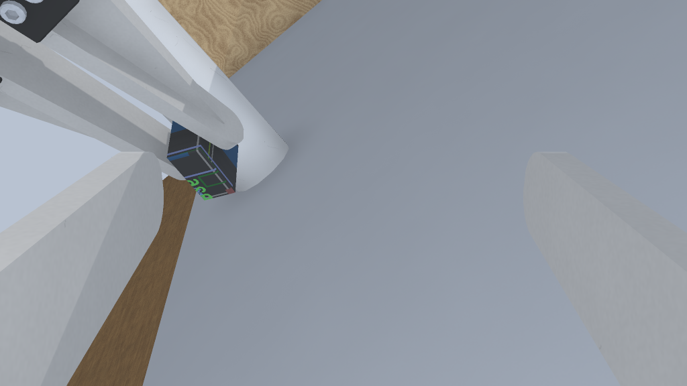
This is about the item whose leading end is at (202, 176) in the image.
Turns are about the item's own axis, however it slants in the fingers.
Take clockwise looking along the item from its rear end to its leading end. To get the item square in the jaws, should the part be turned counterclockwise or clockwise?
clockwise
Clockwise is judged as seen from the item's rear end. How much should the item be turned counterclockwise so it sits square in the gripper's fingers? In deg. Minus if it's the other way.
-21.1
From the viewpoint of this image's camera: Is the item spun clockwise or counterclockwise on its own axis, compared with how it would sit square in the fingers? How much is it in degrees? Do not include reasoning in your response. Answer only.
clockwise, 21.1°
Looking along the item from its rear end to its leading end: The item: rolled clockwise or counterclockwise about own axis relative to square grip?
counterclockwise
